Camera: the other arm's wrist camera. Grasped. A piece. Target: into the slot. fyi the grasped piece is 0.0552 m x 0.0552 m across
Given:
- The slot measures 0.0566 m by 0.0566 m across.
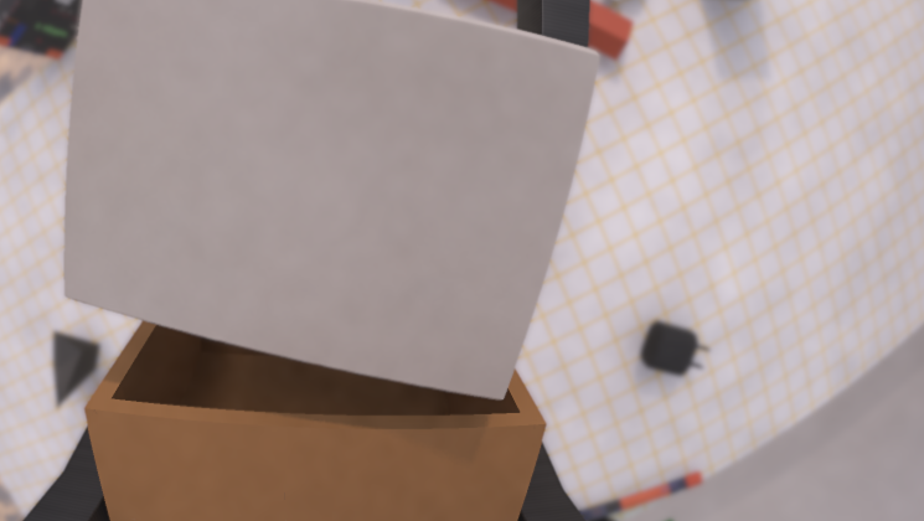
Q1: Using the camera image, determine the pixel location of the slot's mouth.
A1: (318, 321)
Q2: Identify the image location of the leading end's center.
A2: (309, 272)
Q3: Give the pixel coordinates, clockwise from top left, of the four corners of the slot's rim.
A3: (196, 260), (444, 268), (520, 412), (110, 398)
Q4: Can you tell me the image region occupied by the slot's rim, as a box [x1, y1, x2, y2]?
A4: [110, 260, 520, 412]
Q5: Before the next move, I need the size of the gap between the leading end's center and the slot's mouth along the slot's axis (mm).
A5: 11.4
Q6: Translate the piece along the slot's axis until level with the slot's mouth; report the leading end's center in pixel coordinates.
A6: (308, 335)
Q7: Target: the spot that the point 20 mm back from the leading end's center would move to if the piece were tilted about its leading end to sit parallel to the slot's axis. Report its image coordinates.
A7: (313, 148)
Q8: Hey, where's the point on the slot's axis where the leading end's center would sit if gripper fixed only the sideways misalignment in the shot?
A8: (320, 260)
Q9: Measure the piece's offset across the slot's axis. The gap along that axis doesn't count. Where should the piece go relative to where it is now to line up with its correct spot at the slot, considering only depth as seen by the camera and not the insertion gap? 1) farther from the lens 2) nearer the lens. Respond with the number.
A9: 1
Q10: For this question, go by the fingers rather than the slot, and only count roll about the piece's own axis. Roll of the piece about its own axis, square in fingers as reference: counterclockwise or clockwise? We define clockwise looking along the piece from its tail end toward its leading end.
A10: clockwise
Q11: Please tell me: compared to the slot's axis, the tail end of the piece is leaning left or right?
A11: right
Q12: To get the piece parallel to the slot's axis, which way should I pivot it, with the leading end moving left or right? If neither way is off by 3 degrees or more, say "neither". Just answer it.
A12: right
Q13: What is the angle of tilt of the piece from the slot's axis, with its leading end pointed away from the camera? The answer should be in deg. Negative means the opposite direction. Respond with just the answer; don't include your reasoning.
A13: 0.9
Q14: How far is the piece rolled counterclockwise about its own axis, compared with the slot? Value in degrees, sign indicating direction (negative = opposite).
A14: -7.8
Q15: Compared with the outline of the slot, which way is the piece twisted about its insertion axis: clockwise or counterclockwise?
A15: It's twisted clockwise.
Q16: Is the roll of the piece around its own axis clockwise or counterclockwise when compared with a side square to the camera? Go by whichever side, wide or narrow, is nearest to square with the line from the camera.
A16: clockwise
